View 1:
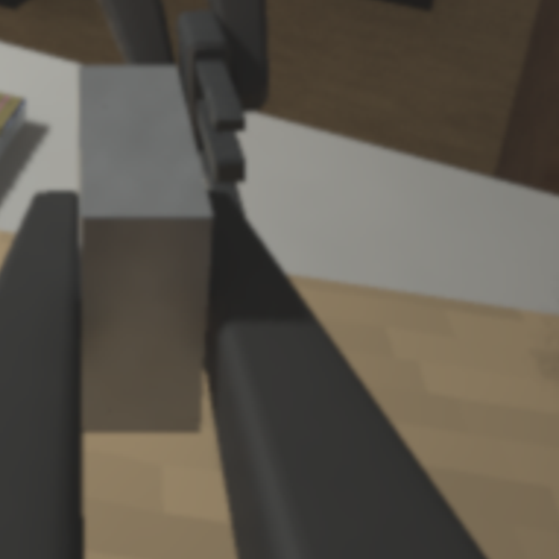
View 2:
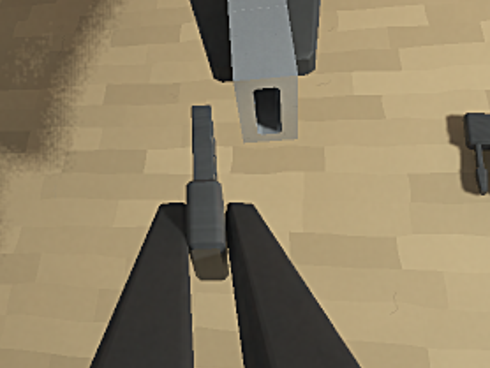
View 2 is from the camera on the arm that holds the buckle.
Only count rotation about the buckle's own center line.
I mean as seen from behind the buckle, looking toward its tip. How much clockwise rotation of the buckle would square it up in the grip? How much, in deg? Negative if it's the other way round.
7

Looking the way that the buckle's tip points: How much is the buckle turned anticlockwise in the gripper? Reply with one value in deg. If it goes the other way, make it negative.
7

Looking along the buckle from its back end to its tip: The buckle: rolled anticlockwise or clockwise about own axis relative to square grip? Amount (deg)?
anticlockwise, 7°

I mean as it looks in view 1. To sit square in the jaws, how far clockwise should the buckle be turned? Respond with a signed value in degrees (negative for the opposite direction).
-7
